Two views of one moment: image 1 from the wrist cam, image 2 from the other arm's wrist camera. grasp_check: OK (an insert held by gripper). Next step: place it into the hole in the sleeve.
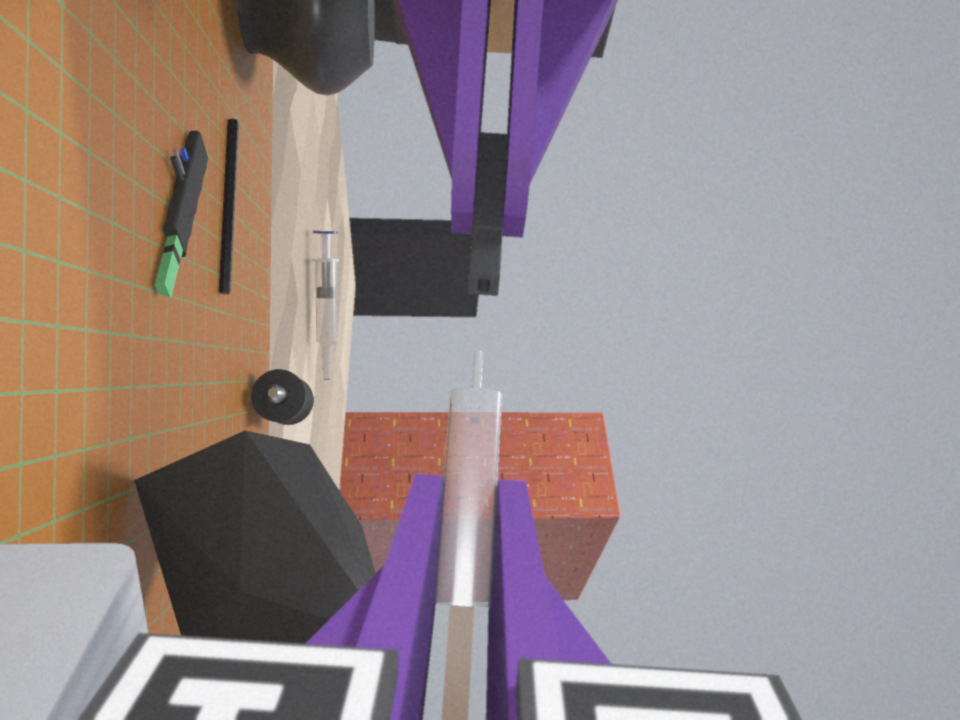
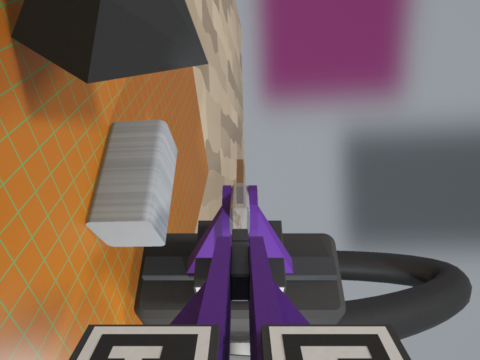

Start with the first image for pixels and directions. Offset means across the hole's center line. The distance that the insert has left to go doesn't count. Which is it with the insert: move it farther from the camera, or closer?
Move it farther from the camera, 2.6 mm.
